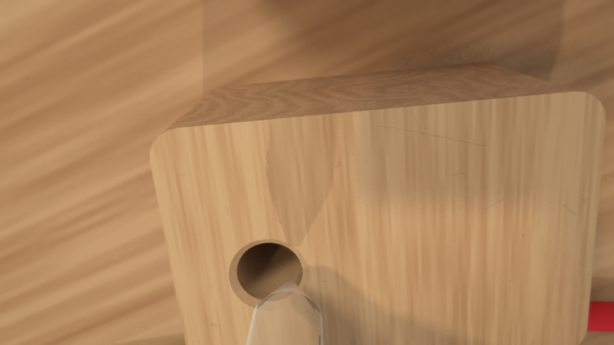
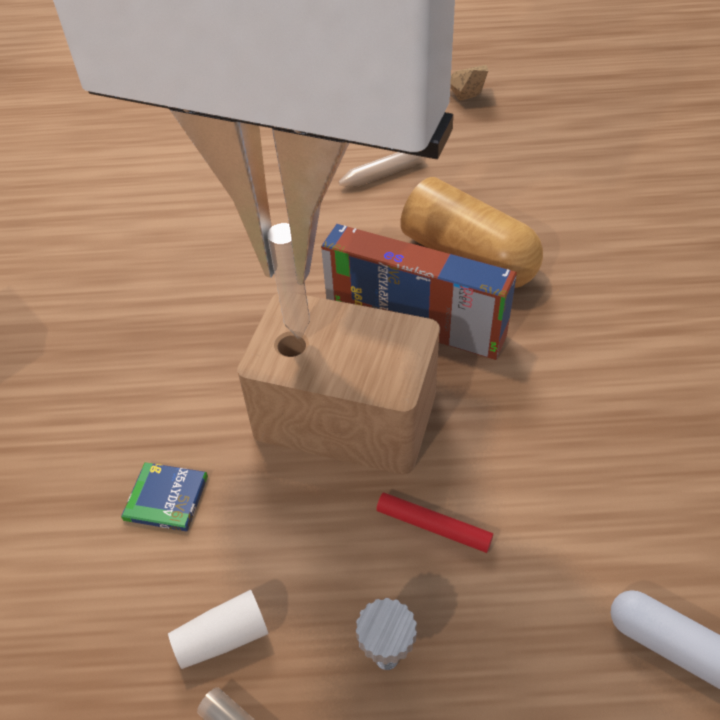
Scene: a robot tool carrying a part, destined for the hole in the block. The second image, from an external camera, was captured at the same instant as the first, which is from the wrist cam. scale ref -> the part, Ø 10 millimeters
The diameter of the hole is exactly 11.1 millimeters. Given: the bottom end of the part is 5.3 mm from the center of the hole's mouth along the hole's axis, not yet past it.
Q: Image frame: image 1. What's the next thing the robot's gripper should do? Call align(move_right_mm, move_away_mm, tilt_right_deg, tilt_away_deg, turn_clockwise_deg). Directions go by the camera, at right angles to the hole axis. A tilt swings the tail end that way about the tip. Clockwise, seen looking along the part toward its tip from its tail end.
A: align(-3.6, 1.1, 1, 0, 0)
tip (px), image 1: (290, 288)
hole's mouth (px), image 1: (269, 276)
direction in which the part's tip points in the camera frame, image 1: [0.02, -0.31, 0.95]
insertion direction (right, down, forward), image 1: [0.00, -0.31, 0.95]
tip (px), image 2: (299, 336)
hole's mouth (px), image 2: (291, 344)
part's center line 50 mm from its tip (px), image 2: (282, 236)
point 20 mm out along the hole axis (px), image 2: (286, 308)
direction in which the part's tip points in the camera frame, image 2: [0.06, 0.64, 0.76]
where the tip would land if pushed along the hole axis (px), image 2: (300, 345)
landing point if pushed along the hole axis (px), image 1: (291, 272)
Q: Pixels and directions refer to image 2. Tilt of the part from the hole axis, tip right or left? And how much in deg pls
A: right, 1°
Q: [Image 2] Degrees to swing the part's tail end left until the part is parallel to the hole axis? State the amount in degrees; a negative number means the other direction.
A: -1
